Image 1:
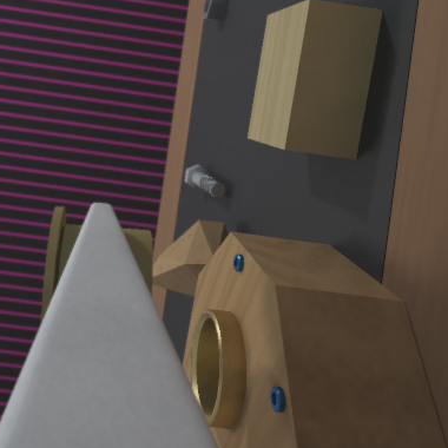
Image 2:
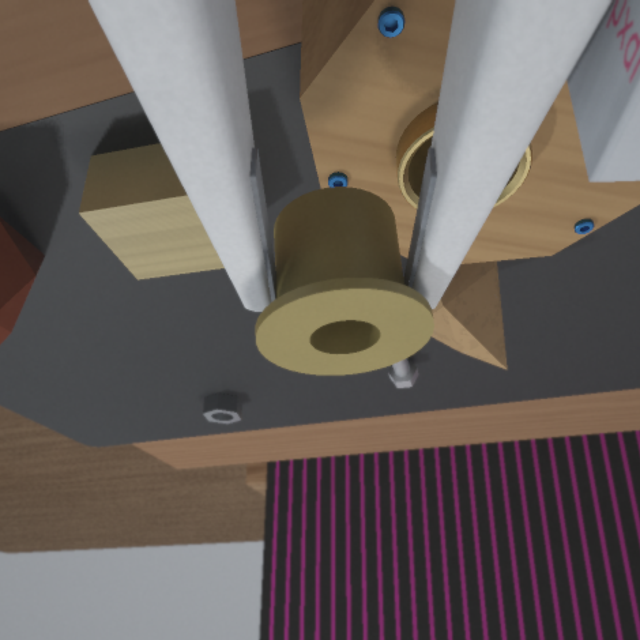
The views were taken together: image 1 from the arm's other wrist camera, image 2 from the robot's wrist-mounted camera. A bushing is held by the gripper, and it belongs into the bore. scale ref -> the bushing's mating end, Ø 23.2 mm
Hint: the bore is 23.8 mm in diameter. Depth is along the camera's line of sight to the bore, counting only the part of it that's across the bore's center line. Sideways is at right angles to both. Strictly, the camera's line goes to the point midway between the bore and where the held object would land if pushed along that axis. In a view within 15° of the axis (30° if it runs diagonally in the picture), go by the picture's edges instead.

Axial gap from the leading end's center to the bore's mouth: 21.2 mm
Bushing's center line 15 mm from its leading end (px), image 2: (341, 298)
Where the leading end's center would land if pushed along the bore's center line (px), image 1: (233, 291)
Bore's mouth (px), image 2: (463, 173)
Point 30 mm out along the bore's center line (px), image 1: (94, 350)

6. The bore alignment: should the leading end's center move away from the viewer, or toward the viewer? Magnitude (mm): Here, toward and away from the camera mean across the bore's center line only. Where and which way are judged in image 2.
11.2 mm away

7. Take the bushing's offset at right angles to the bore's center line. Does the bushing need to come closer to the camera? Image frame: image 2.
No.
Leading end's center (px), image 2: (334, 230)
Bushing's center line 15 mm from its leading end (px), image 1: (84, 275)
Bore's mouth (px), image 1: (204, 364)
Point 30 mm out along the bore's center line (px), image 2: (477, 290)

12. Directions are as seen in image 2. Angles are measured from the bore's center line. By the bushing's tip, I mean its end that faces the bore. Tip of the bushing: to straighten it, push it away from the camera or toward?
Away

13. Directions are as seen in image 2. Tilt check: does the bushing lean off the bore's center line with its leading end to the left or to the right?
Left

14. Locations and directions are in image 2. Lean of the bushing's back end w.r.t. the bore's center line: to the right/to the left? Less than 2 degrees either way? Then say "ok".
Right
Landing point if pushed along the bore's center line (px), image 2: (334, 147)
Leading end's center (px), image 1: (146, 279)
